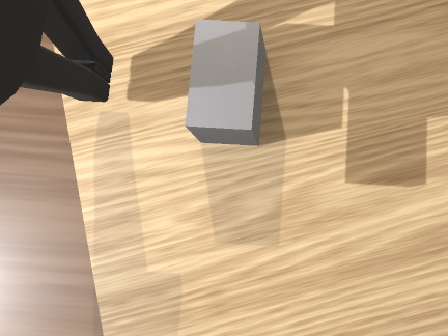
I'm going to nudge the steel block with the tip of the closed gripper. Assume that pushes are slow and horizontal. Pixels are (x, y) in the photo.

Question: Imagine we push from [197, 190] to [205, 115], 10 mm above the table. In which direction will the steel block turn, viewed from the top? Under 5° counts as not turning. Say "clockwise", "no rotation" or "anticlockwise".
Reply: clockwise
